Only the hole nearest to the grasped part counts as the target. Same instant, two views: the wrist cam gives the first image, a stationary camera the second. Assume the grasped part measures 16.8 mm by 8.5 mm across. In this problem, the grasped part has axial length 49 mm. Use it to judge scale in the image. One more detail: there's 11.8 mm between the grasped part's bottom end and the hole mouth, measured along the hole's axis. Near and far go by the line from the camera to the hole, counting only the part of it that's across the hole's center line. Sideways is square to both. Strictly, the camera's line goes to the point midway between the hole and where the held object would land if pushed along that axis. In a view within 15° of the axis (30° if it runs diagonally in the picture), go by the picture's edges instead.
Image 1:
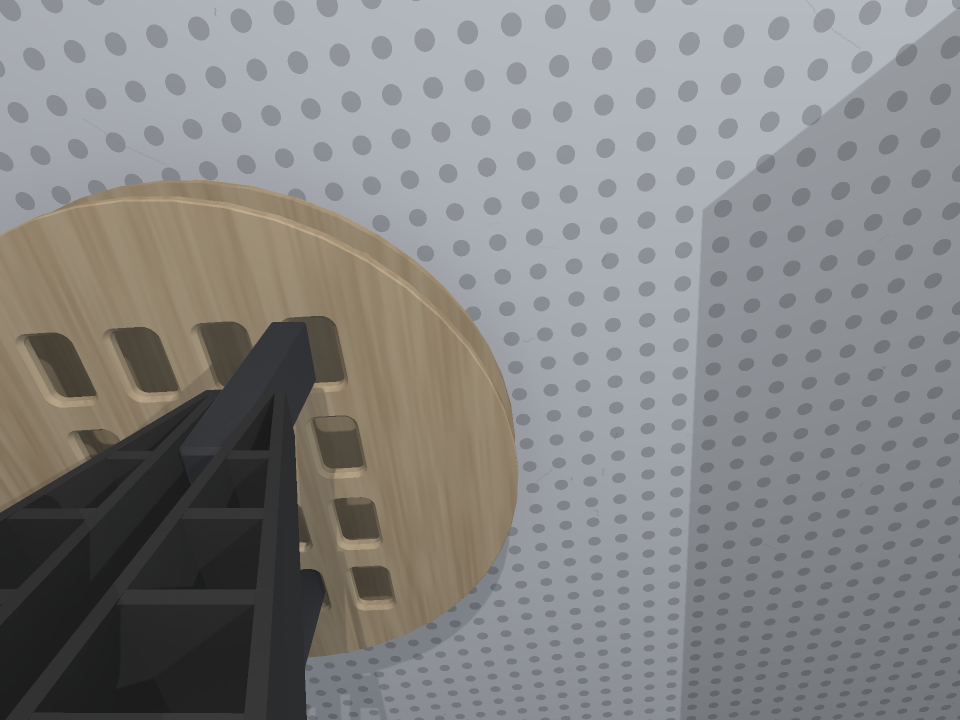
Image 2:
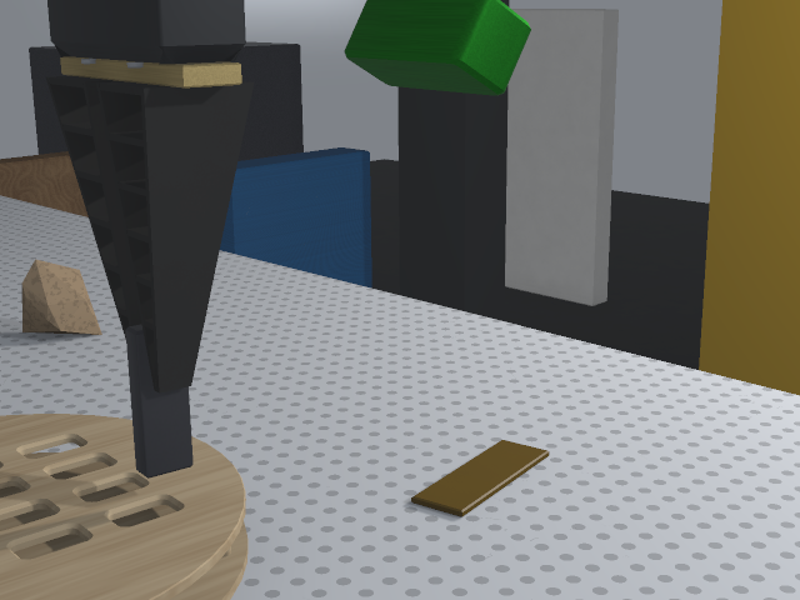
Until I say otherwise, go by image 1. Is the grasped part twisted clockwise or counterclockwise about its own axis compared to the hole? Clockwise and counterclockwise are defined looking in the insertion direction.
Clockwise
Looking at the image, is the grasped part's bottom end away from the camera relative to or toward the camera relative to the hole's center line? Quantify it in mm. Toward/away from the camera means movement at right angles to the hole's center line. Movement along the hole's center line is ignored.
6.7 mm toward
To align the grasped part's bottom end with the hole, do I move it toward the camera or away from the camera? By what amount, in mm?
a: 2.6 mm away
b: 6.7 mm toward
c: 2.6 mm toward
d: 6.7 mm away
d
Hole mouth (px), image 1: (314, 355)
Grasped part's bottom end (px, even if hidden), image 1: (295, 350)
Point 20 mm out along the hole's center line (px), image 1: (294, 396)
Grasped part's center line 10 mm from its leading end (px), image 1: (282, 371)
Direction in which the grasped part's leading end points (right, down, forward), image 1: [0.01, -0.50, 0.87]
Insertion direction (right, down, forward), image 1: [-0.01, -0.50, 0.86]
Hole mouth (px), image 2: (144, 510)
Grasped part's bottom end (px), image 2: (165, 469)
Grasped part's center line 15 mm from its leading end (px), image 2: (162, 426)
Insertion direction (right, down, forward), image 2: [0.01, 0.96, 0.26]
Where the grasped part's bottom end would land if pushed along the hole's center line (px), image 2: (167, 502)
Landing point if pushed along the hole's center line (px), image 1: (307, 329)
